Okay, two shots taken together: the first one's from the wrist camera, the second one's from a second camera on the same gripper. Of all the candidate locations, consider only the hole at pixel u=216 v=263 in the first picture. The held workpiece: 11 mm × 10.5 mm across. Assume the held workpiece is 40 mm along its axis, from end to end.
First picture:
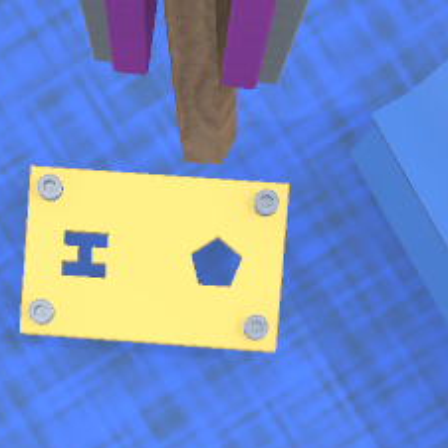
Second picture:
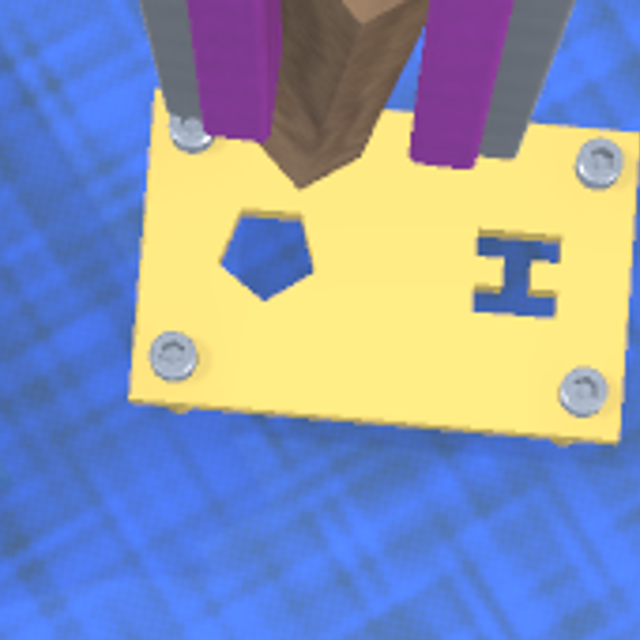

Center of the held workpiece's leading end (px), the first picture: (206, 142)
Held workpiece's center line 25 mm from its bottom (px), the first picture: (198, 20)
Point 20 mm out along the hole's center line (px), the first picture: (221, 238)
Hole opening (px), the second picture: (267, 251)
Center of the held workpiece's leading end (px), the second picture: (308, 126)
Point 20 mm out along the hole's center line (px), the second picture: (267, 157)
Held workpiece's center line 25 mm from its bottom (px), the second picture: (343, 21)
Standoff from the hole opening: 42.0 mm
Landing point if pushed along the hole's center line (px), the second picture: (299, 333)
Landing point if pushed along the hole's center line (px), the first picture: (199, 219)
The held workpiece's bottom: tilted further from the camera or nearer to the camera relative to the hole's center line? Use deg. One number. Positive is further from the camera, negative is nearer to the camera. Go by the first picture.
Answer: -15.9
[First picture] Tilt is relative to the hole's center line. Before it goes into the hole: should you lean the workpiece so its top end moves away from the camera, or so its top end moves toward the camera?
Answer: toward
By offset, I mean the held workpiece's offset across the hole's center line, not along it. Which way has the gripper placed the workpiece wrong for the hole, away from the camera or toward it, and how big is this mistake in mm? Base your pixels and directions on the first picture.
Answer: Away from the camera, 10.2 mm.
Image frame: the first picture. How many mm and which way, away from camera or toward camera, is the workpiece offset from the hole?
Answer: 10.2 mm away from the camera.
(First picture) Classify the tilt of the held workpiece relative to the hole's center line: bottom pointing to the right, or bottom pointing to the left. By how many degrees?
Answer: Right, 7.1°
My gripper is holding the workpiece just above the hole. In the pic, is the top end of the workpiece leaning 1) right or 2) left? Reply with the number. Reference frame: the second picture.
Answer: 1
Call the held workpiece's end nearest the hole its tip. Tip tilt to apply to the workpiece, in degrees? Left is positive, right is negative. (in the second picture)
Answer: -5.2°
